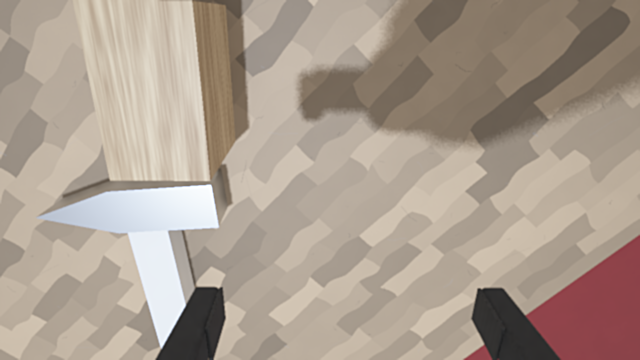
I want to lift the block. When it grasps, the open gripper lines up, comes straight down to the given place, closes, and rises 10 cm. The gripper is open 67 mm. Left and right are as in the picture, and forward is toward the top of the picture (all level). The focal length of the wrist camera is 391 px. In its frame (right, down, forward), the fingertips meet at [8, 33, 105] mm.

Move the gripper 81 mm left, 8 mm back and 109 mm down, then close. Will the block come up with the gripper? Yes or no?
No

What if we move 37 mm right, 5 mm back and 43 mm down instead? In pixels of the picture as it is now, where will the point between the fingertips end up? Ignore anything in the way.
[439, 236]

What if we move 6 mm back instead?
[349, 319]

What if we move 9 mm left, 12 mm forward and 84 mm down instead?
[315, 158]

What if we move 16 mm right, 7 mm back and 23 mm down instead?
[392, 273]

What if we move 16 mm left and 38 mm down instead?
[295, 231]
